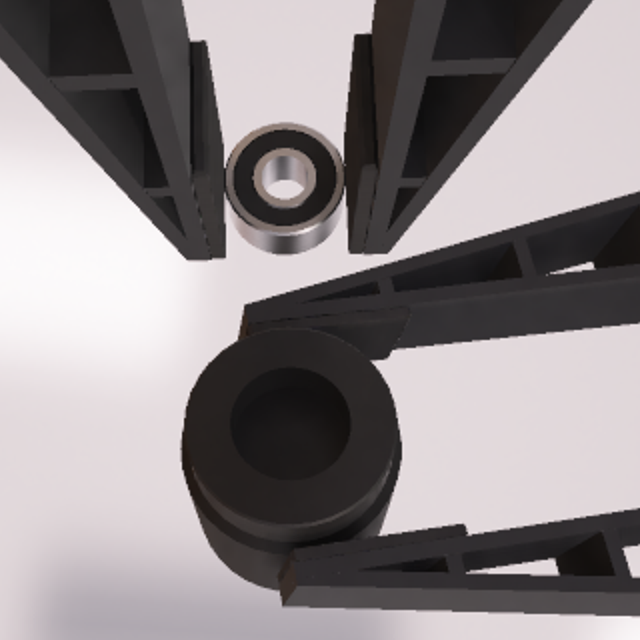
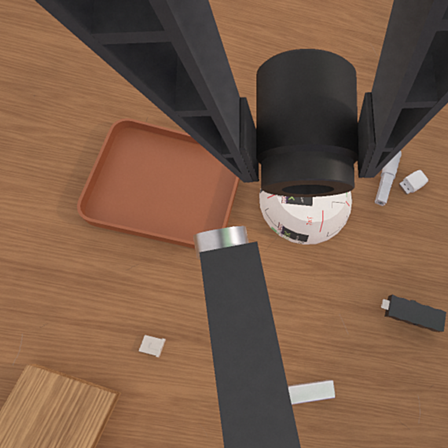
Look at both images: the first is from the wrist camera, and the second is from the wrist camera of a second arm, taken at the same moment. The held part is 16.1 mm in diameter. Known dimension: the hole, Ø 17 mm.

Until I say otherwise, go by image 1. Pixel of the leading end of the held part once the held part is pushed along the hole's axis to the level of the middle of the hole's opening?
(286, 250)
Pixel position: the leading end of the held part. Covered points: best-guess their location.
(285, 200)
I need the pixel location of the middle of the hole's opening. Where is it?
(290, 422)
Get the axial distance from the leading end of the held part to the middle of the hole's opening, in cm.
1.3
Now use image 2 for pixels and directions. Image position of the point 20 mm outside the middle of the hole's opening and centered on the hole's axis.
(308, 251)
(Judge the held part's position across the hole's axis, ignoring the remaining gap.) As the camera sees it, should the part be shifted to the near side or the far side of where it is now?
the far side
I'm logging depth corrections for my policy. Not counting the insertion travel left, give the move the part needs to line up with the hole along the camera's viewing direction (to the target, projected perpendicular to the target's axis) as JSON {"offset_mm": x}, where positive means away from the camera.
{"offset_mm": 1}
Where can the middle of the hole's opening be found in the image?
(308, 189)
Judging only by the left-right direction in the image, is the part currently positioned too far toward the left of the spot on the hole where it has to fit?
Yes
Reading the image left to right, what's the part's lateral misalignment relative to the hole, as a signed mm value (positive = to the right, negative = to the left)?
-28 mm
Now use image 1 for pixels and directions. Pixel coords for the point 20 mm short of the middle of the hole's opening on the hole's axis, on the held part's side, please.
(289, 364)
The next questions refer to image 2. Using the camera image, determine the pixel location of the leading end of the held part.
(219, 231)
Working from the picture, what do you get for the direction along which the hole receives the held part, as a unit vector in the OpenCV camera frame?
[-0.01, -1.00, 0.09]
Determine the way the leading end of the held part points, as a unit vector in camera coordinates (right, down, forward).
[-0.19, -0.98, 0.05]
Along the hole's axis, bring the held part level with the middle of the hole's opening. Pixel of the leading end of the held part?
(220, 188)
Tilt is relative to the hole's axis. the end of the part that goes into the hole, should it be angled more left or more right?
right
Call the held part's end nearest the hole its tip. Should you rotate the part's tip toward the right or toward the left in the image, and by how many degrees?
Toward the right, 10°
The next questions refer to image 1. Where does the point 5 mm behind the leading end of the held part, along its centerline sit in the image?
(284, 184)
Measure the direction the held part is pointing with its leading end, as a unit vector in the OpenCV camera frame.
[0.03, 0.21, 0.98]
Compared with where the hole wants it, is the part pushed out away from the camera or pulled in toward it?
Pushed out
